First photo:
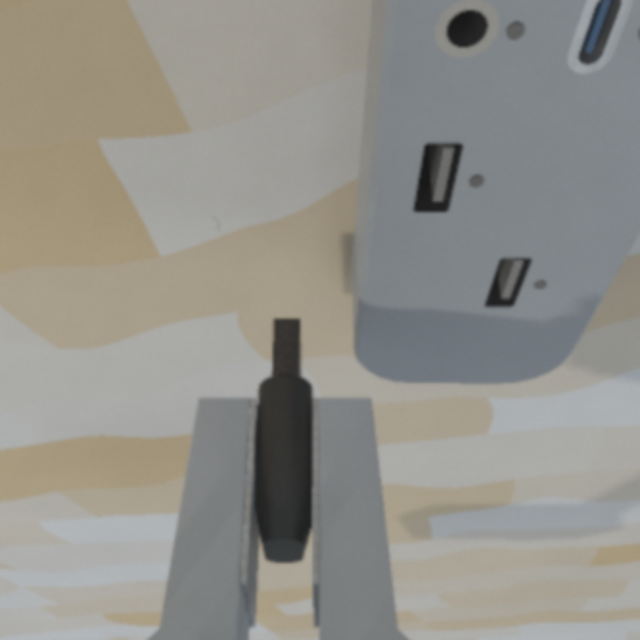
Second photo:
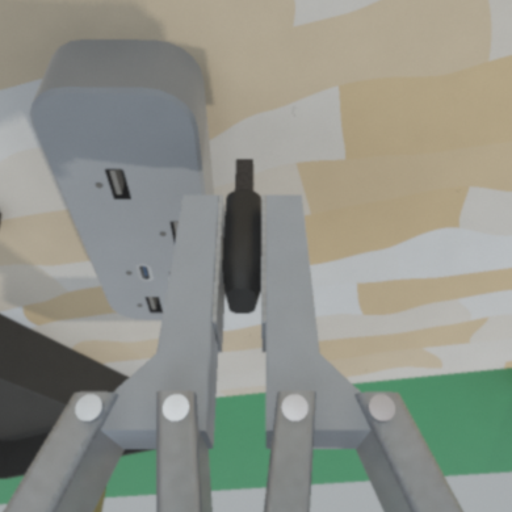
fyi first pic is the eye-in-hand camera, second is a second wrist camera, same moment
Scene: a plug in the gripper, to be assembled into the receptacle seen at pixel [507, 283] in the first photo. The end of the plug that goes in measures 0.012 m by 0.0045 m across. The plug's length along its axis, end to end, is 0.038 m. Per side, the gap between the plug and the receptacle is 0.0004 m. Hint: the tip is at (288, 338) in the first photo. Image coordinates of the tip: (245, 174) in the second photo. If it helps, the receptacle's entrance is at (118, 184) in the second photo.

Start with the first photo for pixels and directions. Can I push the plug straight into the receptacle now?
Not yet. Move the plug 37.0 mm right and 4.4 mm towards the camera. Then push it straight in.
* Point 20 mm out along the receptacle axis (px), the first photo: (521, 388)
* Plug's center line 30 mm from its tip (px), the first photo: (284, 499)
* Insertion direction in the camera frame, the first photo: [0.00, -0.89, 0.46]
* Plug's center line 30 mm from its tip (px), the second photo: (242, 269)
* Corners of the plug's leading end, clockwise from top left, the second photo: (235, 158), (253, 158), (254, 190), (237, 190)
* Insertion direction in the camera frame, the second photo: [0.00, -0.78, 0.62]
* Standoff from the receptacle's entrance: 4.6 mm
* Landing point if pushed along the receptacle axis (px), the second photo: (245, 162)
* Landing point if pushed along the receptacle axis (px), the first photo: (288, 315)
